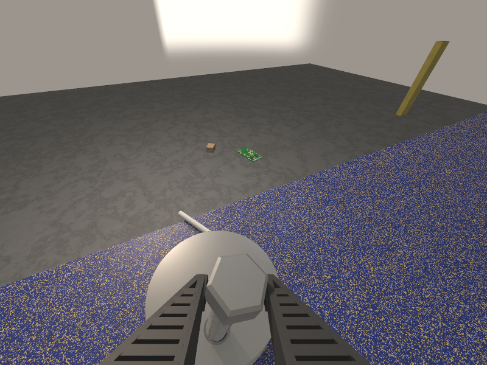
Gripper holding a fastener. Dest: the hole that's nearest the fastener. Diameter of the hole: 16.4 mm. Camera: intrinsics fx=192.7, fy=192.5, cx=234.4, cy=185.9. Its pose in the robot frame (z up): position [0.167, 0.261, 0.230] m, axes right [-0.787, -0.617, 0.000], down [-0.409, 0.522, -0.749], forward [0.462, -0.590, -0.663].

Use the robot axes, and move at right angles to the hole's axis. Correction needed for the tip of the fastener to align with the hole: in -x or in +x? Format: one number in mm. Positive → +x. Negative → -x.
0
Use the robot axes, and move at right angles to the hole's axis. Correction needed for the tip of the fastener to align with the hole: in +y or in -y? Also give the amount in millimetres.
-y, 1 mm
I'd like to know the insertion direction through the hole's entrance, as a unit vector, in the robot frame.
[0.00, 0.00, -1.00]
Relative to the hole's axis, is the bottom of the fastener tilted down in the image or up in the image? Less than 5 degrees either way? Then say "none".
none
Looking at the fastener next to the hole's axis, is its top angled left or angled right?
right
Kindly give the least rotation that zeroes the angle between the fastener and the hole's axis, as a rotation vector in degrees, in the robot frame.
[-6, 9, 0]
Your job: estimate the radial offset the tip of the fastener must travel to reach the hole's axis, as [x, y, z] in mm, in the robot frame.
[0.1, -0.9, 0.0]
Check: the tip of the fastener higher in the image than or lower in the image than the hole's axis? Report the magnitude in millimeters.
lower, 1 mm
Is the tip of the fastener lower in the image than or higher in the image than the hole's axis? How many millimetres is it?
lower, 1 mm
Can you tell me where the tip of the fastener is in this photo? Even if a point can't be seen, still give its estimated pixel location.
[216, 328]
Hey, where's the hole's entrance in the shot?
[217, 328]
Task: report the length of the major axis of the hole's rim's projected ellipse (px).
26 px
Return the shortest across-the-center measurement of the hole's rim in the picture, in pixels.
21 px
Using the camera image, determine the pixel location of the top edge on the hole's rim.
[217, 315]
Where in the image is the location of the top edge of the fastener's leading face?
[216, 316]
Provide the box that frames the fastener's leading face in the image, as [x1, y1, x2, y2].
[206, 316, 225, 340]
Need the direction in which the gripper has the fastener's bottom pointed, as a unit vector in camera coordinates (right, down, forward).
[-0.18, 0.73, 0.66]
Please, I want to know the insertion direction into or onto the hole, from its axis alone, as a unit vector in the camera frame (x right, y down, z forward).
[0.00, 0.75, 0.66]
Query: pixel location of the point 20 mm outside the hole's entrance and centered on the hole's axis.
[215, 320]
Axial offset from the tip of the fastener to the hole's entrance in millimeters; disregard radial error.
Can't tell exactly when looking along the axis: roughly 0 to 11 mm. A side view would help.
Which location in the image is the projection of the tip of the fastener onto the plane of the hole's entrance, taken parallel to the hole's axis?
[216, 329]
